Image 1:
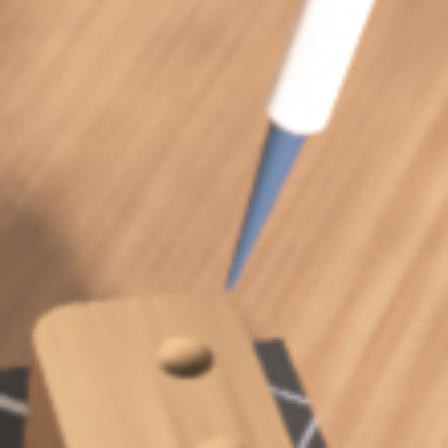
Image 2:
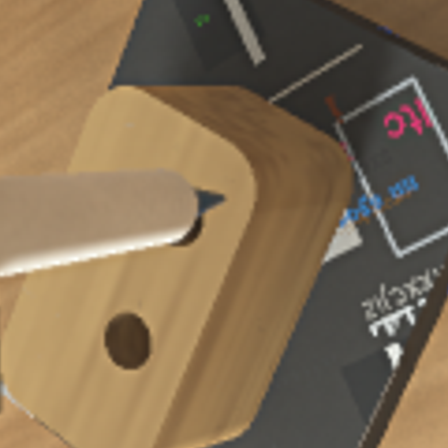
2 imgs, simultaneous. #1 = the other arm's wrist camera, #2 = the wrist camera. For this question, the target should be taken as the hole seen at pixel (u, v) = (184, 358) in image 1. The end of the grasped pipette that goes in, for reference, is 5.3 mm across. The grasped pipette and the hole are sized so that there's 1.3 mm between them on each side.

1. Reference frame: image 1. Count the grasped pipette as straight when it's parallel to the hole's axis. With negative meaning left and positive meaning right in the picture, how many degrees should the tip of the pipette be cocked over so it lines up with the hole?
10°
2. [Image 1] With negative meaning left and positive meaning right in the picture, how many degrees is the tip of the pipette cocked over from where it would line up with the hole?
-10°
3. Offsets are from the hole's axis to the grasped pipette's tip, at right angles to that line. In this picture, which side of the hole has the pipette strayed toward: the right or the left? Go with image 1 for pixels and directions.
It has strayed toward the right.
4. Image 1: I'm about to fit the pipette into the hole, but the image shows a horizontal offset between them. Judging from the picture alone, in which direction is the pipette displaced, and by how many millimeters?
Right, 4 mm.
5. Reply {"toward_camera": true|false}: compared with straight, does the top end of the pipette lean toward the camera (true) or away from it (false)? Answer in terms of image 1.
{"toward_camera": false}
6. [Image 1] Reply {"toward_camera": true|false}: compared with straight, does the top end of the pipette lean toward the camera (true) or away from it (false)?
{"toward_camera": false}
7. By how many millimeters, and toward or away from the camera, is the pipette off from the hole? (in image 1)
9 mm away from the camera.
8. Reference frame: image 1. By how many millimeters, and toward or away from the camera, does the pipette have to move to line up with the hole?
9 mm toward the camera.
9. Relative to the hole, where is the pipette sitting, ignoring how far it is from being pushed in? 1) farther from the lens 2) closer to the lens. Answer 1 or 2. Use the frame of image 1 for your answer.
1
